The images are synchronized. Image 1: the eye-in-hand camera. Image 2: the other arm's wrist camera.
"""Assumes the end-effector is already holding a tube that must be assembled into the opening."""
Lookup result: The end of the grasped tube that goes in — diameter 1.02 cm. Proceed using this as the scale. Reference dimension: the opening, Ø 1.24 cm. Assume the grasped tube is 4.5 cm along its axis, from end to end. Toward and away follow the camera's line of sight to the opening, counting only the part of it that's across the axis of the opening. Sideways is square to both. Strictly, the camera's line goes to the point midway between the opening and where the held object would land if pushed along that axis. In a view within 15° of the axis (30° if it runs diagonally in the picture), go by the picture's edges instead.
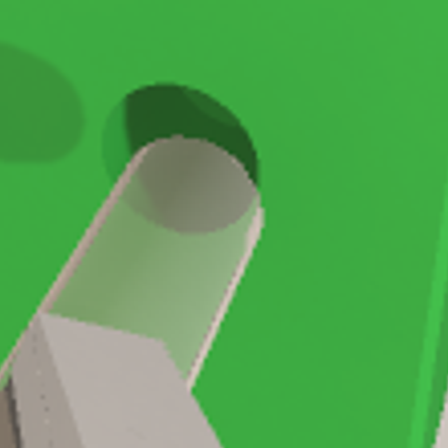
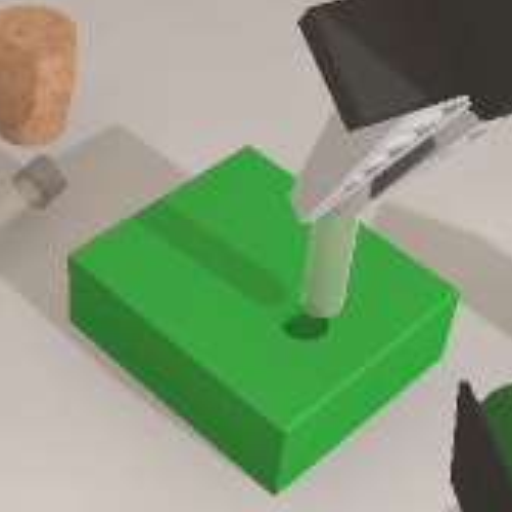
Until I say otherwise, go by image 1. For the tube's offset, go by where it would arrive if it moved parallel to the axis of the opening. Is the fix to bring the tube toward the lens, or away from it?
Away from the lens, 3 mm.
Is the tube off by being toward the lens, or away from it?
Toward the lens, 3 mm.
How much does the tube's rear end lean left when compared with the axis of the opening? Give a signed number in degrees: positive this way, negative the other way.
-0.9
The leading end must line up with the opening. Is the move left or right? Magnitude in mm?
2 mm left
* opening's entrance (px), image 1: (178, 159)
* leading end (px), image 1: (194, 197)
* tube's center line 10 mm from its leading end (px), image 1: (158, 265)
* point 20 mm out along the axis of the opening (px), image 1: (100, 285)
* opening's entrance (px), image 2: (304, 321)
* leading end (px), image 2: (321, 304)
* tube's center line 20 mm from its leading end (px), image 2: (331, 245)
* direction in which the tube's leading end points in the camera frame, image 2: [-0.05, 0.74, 0.67]
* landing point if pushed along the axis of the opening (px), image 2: (317, 325)
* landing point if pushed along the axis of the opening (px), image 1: (220, 152)
